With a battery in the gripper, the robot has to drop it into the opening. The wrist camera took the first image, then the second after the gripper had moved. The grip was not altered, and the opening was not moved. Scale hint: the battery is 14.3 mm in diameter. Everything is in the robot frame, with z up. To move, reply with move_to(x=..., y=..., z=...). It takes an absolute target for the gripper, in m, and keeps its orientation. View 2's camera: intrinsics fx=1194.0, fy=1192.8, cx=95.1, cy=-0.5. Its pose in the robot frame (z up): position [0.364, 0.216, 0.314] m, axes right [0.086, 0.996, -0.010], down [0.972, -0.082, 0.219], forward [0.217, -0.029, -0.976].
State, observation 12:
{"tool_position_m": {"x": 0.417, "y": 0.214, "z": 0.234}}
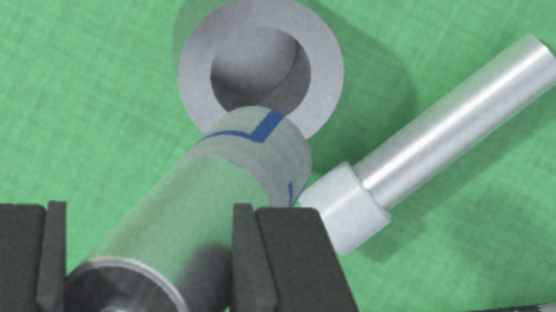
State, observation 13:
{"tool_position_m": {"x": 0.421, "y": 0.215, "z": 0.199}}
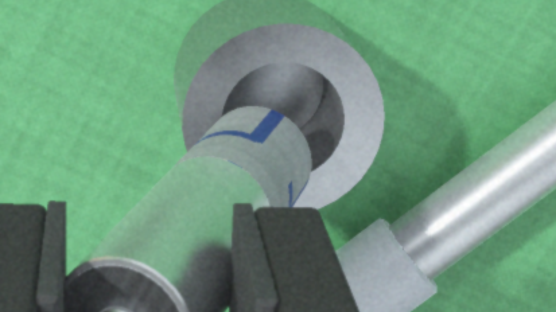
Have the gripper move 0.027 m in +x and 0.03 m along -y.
move_to(x=0.448, y=0.185, z=0.199)
